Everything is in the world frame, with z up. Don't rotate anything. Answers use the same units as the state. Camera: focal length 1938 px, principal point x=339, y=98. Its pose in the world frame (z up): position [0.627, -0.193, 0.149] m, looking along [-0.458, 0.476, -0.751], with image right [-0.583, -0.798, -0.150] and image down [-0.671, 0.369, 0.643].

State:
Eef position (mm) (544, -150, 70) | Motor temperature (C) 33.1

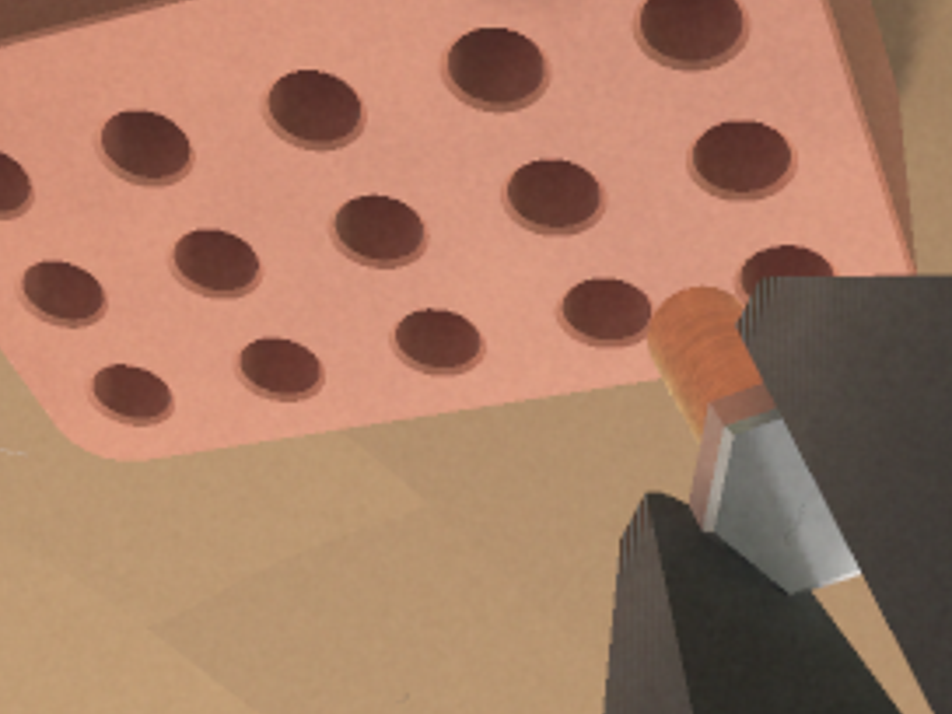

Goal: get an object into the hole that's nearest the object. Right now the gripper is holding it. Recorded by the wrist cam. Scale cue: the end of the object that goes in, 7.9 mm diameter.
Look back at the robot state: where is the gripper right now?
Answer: (544, -150, 70)

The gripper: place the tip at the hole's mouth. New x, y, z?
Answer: (539, -151, 46)
